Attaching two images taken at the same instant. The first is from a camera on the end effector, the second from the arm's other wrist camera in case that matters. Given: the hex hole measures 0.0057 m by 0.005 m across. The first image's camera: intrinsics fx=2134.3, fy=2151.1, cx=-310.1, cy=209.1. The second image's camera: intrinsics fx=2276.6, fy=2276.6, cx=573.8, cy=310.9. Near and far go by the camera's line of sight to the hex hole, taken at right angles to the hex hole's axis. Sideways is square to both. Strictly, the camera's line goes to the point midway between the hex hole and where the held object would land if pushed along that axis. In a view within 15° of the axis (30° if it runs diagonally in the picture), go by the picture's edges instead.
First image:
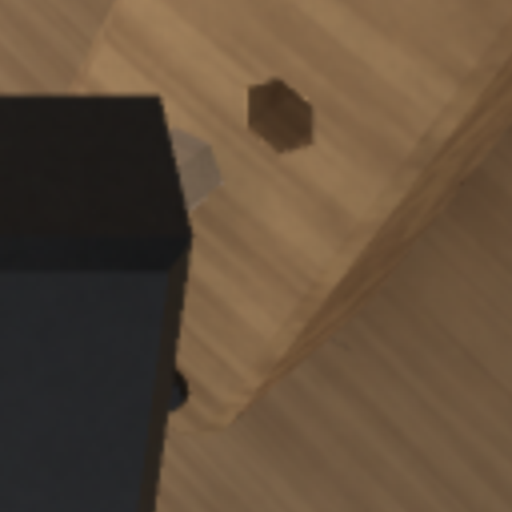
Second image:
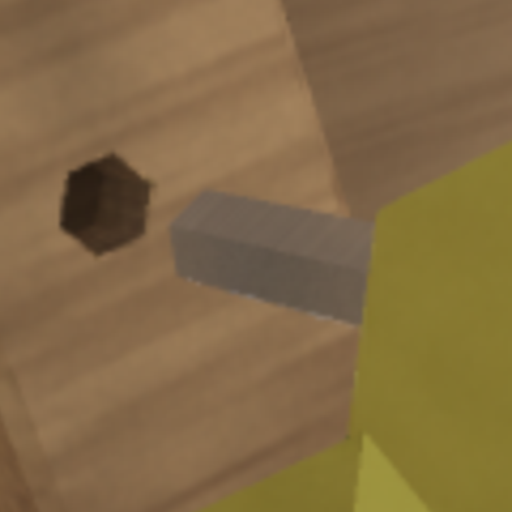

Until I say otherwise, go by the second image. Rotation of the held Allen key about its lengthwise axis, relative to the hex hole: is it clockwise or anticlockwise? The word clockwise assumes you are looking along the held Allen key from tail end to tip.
Anticlockwise
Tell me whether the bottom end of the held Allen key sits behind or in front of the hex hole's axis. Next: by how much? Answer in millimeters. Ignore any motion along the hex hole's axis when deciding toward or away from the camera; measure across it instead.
Behind, 1.3 mm
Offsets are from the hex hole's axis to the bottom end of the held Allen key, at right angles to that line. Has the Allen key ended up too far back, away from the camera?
Yes
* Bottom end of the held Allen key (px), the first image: (190, 162)
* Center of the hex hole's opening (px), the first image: (278, 117)
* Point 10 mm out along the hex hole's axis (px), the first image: (190, 183)
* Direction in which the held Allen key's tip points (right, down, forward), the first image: [0.71, -0.44, 0.54]
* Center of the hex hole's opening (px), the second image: (108, 205)
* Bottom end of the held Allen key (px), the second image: (210, 239)
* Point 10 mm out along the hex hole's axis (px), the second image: (191, 224)
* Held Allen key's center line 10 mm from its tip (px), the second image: (307, 262)
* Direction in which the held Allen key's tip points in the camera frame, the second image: [-0.59, -0.14, 0.80]
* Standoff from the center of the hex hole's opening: 9.8 mm
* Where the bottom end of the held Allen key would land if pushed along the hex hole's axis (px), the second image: (127, 219)
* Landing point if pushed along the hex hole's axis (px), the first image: (276, 98)
